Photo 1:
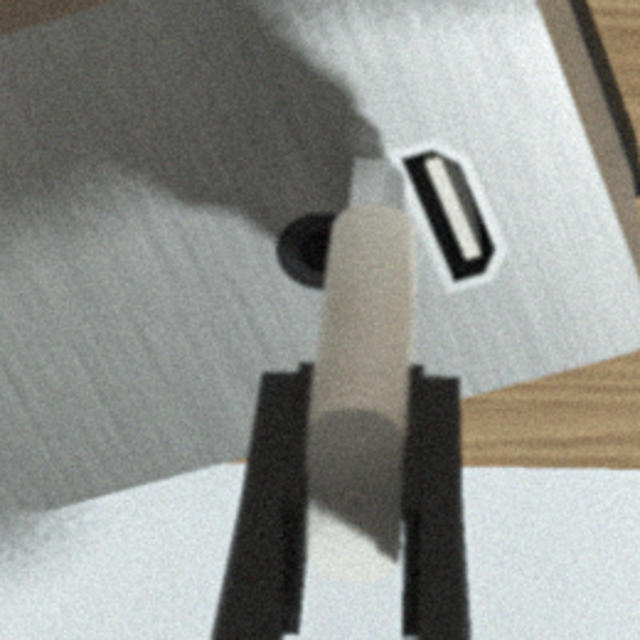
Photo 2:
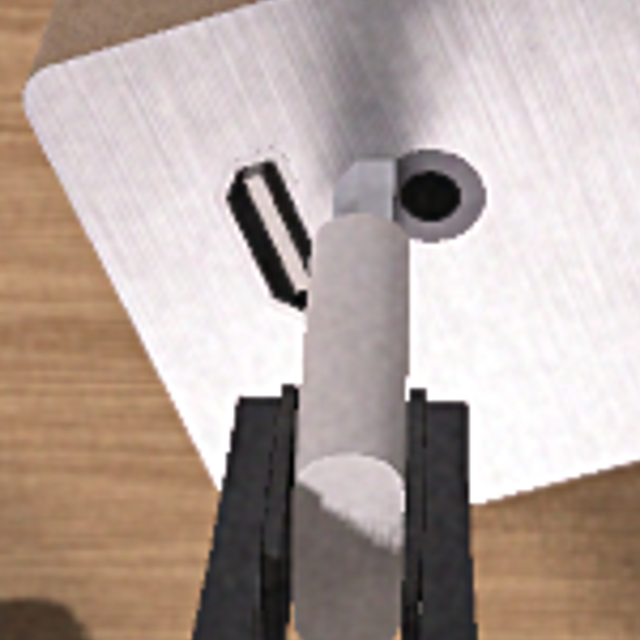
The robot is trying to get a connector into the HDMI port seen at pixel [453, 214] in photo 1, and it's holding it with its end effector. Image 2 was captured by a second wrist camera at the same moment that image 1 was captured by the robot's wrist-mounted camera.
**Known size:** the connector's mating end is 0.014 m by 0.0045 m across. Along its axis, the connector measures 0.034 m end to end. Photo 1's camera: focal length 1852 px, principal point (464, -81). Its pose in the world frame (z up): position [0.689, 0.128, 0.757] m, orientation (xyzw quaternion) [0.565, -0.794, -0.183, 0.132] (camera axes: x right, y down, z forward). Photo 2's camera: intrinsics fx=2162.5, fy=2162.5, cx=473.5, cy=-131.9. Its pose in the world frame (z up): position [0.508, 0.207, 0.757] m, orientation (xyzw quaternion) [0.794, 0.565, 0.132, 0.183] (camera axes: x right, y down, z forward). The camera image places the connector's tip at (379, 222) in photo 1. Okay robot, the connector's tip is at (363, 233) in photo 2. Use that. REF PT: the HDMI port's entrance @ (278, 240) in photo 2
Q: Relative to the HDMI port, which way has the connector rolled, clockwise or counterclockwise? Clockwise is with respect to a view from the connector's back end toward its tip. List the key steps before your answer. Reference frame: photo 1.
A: Across its tip, its midline runs from (354, 221) to (404, 223)
Matched to the HDMI port, that would run from (356, 229) to (403, 215)
So it's rolled about 21° clockwise
Answer: Clockwise
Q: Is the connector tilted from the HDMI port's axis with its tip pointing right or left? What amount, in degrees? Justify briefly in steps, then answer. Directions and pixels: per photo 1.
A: Tip at (379, 222)
30 mm back along its center line: (358, 454)
If it were straight, that would be at (364, 455)
The difference has a component of 5.9 px left
At about 13.26 px/mm, that's 5.9 / 13.26 = 0.4 mm
Its back end leans asin(0.4 / 30) = 1° that way, so its tip points right
Answer: Right, 1°
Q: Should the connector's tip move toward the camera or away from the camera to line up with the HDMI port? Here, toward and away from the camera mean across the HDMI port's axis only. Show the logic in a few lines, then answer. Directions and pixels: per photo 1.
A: Photo 1: tip at (379, 222), HDMI port at (453, 214)
Photo 2: tip at (363, 233), HDMI port at (278, 240)
Let g be the gap along the axis, d the offset away from photo 1's camera, and s the offset to the right in photo 1
s ≈ -6.6 mm
In photo 1 it looks 0.8 mm out along the axis: 0.58 g + 0.82 d + 0.03 s = 0.8
In photo 2 it looks -1.3 mm out along the axis: 0.59 g - 0.8 d + 0.09 s = -1.3
Solving: g = 0.2 mm, d = 1.1 mm
Answer: Toward
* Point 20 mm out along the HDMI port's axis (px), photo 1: (452, 359)
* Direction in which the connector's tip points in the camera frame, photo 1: [0.01, -0.44, 0.90]
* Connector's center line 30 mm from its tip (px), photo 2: (350, 507)
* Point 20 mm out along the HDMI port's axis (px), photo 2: (255, 411)
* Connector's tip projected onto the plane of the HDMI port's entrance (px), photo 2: (363, 232)
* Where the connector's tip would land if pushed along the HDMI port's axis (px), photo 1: (379, 221)
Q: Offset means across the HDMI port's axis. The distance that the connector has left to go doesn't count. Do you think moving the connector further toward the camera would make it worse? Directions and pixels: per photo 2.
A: Yes
